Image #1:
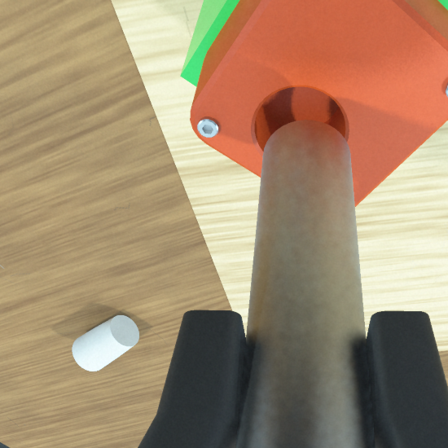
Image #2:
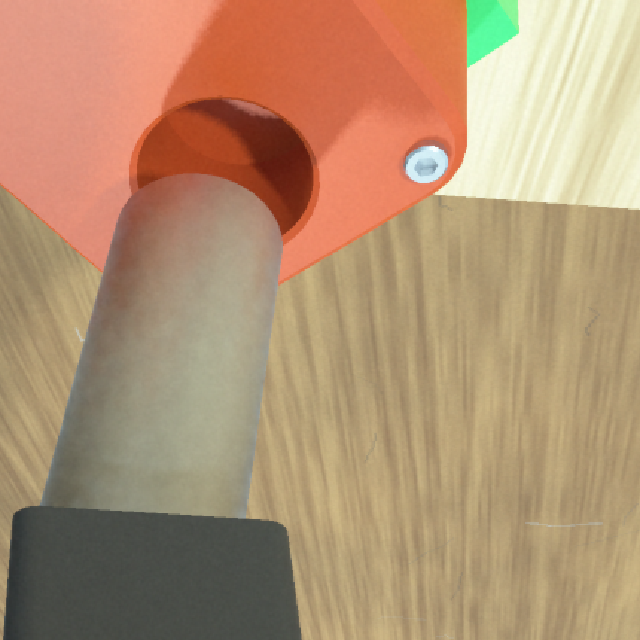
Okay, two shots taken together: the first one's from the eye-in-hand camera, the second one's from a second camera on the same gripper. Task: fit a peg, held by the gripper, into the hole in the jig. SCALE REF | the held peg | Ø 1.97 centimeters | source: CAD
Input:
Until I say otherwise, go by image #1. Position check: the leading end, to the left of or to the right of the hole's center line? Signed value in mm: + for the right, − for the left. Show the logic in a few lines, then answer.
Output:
Leading end at [306, 154], hole at [300, 132]
Gap along the axis ≈ 11.8 mm
Pushed straight in, it lands at [306, 126]
Its miss has a component of 6.8 px to the right
Scale that way ≈ 4.15 px/mm
Offset = 6.8 / 4.15 = 1.6 mm
Final answer: 1.6
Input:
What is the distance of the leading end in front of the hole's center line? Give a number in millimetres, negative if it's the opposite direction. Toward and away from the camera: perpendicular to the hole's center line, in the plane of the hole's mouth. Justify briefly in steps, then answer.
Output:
Image #1: leading end at [306, 154], hole at [300, 132]
Image #2: leading end at [200, 234], hole at [222, 185]
Let g be the gap along the axis, d the offset away from image #1's camera, and s the offset to the right in image #1
s ≈ 1.6 mm
In image #1 it looks 4.8 mm out along the axis: 0.52 g + 0.85 d - 0.01 s = 4.8
In image #2 it looks -1.5 mm across the axis (right is positive): 1.0 d + 0.04 s = -1.5
Solving: g = 11.8 mm, d = -1.6 mm
Final answer: 1.6
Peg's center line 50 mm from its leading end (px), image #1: [306, 327]
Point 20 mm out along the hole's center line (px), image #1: [299, 182]
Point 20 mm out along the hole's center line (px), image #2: [201, 297]
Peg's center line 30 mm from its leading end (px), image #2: [160, 431]
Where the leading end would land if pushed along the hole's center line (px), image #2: [213, 171]
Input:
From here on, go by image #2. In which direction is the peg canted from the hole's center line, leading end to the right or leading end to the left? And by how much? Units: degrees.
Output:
0°
